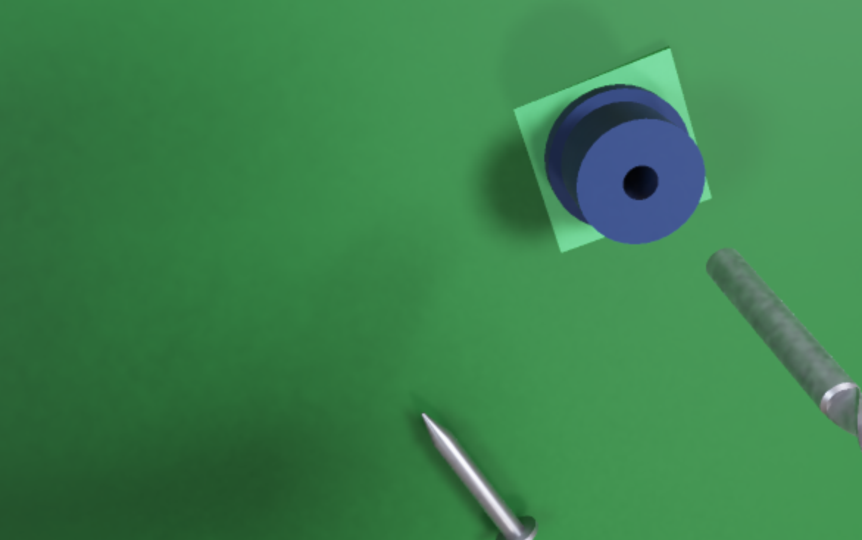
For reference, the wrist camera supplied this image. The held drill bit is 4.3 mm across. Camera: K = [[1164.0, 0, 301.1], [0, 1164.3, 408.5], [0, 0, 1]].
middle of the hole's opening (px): (640, 182)
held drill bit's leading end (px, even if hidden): (721, 261)
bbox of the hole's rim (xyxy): [622, 165, 658, 200]
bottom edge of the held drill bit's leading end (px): (717, 273)
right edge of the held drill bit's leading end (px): (734, 260)
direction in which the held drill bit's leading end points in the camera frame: [-0.15, -0.60, 0.79]
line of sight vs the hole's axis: 17°
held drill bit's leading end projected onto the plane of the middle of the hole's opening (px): (654, 192)
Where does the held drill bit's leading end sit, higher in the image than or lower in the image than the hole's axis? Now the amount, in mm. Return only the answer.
1.4 mm lower
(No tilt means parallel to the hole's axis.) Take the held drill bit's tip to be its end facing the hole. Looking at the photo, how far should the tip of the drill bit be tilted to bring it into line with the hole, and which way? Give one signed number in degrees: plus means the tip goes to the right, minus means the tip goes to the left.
12°
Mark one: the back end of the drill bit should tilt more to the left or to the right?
left
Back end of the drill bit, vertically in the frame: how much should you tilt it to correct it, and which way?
14°, up
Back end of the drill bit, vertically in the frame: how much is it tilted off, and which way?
14°, down
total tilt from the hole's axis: 19°
